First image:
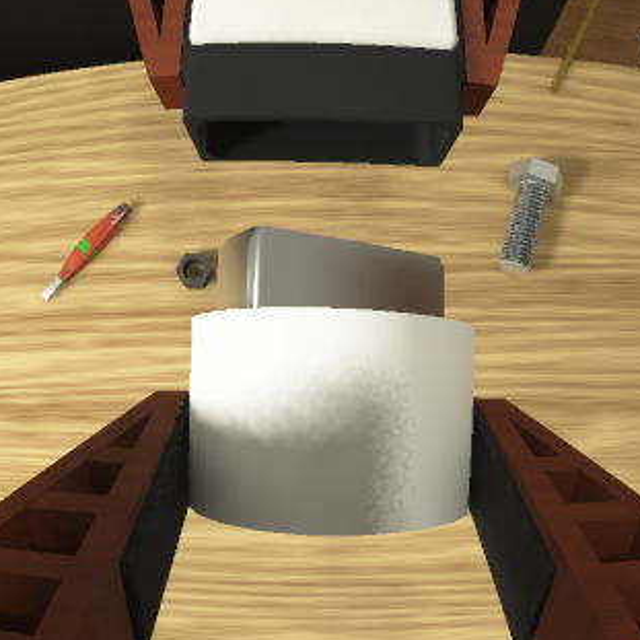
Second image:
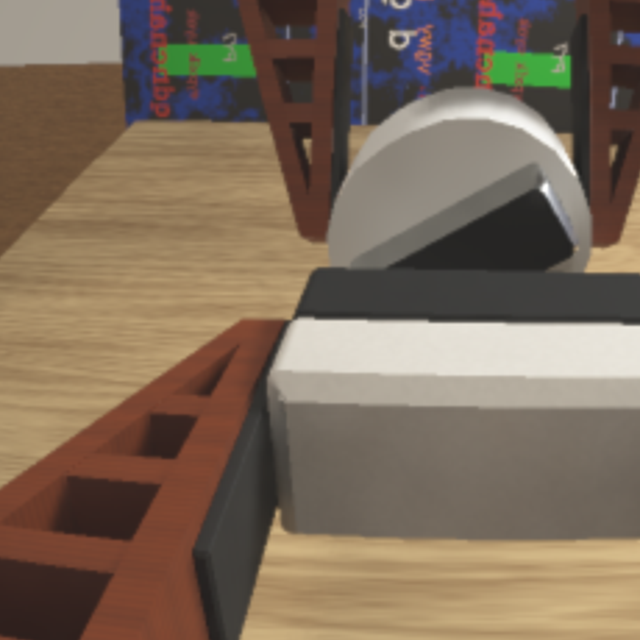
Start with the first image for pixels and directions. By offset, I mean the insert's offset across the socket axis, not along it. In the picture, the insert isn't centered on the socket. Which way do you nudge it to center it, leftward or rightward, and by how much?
Leftward, 2.1 mm

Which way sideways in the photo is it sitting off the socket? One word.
right

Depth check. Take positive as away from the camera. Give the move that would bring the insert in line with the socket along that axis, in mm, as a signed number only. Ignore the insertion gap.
+1.9
